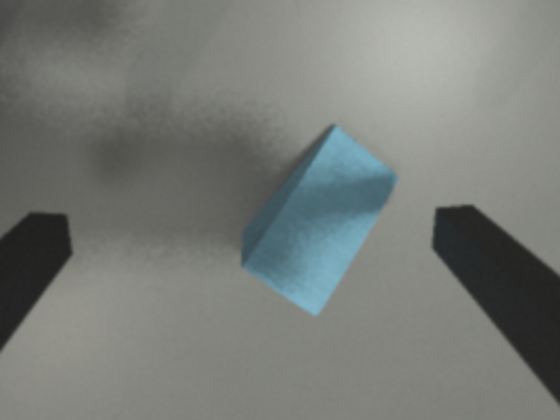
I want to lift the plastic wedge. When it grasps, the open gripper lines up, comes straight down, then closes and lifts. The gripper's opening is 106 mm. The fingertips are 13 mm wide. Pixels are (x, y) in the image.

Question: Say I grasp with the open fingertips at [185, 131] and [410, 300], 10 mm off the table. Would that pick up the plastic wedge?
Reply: Yes
